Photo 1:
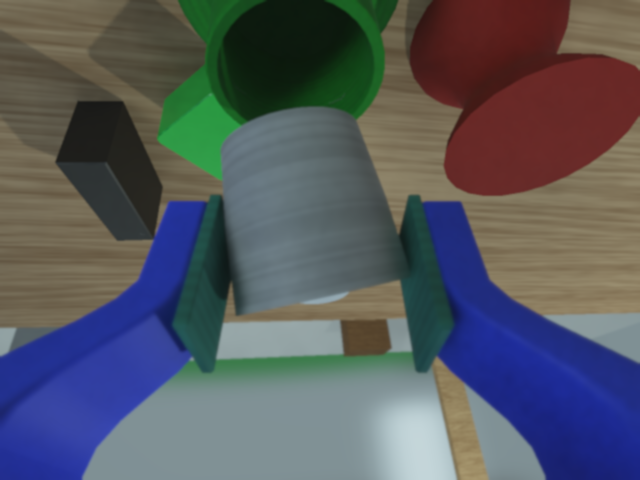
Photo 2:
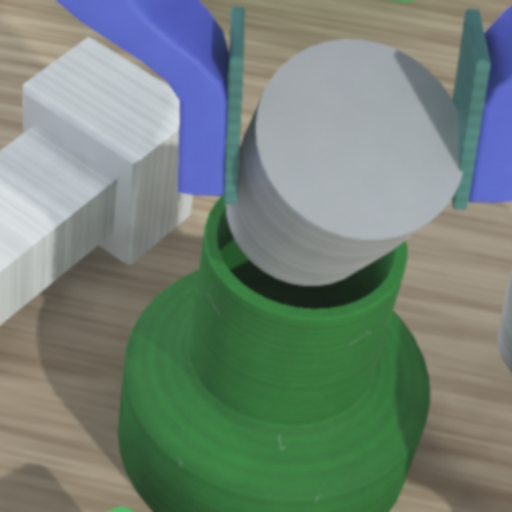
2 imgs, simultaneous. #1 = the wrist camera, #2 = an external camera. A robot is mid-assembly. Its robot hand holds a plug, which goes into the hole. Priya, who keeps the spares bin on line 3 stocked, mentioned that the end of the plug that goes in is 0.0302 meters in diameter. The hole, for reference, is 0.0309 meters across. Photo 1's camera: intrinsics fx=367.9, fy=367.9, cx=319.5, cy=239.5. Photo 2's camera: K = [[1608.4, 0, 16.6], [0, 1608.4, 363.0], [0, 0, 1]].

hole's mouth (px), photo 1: (297, 78)
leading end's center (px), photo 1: (290, 144)
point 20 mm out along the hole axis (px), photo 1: (302, 153)
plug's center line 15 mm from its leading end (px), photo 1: (307, 218)
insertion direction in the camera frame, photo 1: [-0.08, -0.86, 0.50]
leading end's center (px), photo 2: (304, 209)
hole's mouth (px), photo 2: (305, 240)
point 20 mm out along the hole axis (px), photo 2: (323, 158)
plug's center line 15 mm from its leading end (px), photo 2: (331, 175)
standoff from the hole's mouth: 12.8 mm
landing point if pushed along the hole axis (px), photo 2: (293, 260)
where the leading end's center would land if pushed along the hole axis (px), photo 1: (288, 99)
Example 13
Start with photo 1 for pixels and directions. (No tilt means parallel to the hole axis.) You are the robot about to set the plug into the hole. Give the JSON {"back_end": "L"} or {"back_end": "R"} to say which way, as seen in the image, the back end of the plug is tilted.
{"back_end": "R"}
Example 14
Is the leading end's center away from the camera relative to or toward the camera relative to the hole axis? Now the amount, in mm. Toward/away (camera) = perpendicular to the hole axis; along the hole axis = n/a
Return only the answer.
4.9 mm away
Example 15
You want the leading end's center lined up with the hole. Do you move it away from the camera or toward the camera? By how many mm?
4.9 mm toward
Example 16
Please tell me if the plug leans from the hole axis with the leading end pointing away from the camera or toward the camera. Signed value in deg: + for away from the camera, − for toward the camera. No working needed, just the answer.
-21
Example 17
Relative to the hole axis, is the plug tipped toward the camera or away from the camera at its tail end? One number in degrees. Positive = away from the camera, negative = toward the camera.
21
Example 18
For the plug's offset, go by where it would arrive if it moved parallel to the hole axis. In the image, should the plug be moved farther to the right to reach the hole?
Yes
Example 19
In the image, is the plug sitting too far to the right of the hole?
No
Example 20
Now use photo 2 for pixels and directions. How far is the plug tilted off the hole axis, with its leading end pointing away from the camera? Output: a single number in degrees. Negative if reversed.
20
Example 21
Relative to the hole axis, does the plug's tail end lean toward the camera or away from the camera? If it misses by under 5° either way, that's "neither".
toward
